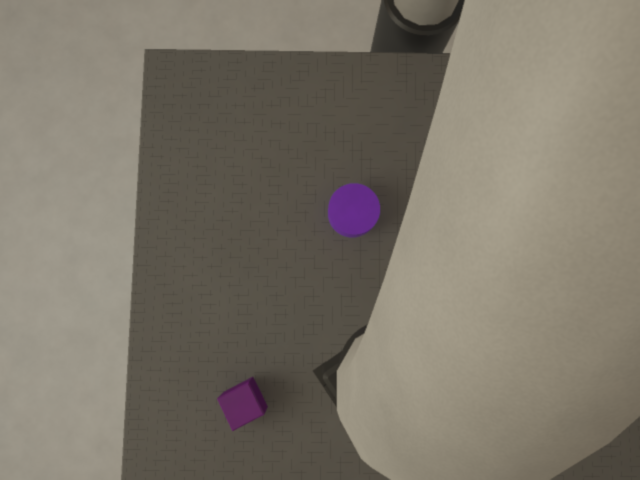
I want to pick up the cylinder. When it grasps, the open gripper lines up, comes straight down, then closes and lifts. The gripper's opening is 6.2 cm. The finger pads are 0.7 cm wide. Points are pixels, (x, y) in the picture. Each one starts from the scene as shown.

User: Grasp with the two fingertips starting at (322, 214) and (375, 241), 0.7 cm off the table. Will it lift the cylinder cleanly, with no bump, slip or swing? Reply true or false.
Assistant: true

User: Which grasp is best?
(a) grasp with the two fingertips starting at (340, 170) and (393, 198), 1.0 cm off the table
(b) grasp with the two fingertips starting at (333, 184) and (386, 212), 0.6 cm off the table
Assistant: (b)

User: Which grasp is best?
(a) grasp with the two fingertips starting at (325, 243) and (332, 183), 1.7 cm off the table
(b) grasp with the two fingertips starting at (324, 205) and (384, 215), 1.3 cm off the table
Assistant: (b)

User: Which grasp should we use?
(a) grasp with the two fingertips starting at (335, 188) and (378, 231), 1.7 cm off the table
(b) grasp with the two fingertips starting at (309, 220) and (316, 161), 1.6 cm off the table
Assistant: (a)
